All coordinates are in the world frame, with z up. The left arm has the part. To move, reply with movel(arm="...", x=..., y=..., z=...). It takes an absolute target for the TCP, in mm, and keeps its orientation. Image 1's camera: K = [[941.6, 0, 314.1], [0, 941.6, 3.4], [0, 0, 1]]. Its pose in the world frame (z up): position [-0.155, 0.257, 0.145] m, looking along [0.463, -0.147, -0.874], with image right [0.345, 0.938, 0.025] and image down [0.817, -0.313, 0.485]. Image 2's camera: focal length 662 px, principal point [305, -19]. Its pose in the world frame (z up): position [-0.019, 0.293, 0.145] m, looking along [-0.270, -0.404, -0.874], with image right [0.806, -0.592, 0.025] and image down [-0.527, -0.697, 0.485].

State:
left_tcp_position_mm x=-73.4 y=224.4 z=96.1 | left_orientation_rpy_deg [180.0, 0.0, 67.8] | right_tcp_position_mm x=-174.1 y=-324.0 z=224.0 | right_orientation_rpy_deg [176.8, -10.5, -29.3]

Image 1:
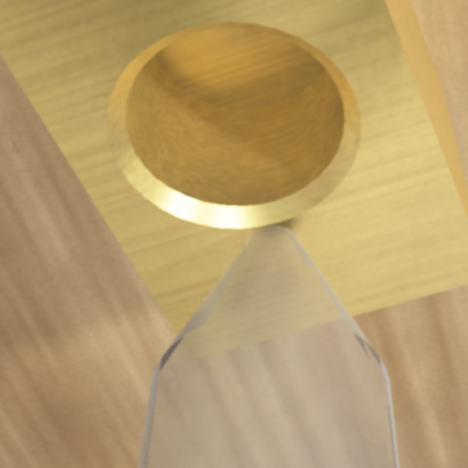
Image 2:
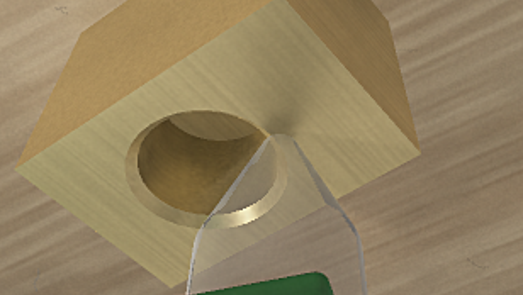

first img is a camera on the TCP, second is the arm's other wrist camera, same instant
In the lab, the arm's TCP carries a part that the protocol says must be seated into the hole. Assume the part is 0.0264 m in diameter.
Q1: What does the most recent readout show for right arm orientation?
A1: [176.8, -10.5, -29.3]
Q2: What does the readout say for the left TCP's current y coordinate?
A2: 224.4
